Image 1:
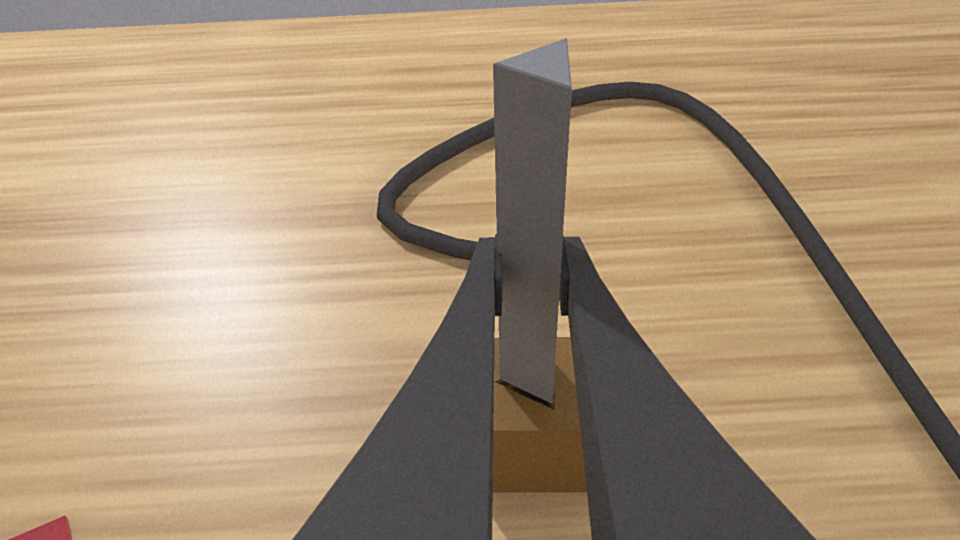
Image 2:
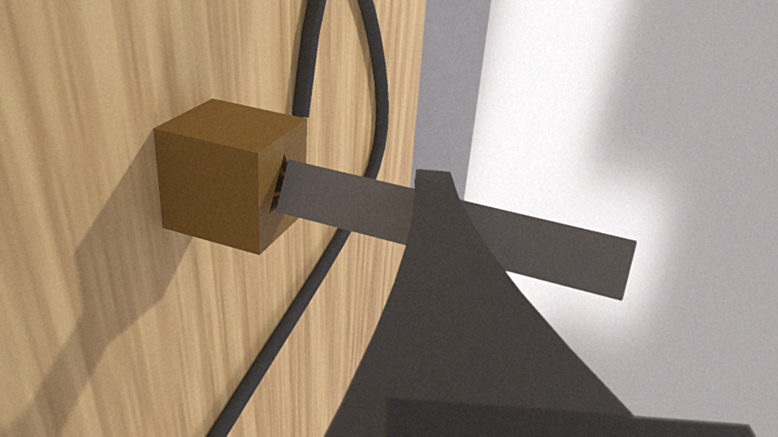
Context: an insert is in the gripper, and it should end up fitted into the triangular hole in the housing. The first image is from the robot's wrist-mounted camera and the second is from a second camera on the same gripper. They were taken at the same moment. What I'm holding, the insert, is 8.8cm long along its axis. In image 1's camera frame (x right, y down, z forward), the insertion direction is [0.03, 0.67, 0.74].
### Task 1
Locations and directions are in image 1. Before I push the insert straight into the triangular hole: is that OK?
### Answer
Yes. It's lined up and straight, so slide it straight in.
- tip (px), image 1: (534, 379)
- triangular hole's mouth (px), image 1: (533, 381)
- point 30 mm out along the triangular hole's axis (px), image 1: (536, 300)
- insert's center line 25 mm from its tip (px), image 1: (536, 312)
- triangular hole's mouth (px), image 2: (283, 185)
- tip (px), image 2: (287, 186)
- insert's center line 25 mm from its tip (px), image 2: (375, 208)
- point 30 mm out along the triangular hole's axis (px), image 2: (389, 211)
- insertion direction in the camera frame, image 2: [-0.93, -0.23, 0.27]
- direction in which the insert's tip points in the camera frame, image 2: [-0.93, -0.23, 0.27]
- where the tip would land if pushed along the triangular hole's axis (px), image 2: (283, 186)
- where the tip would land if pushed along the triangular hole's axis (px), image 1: (534, 382)

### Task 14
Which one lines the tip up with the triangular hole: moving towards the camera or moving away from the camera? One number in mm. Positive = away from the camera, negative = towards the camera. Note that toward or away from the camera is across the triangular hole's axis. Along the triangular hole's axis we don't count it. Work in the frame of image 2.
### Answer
0.0
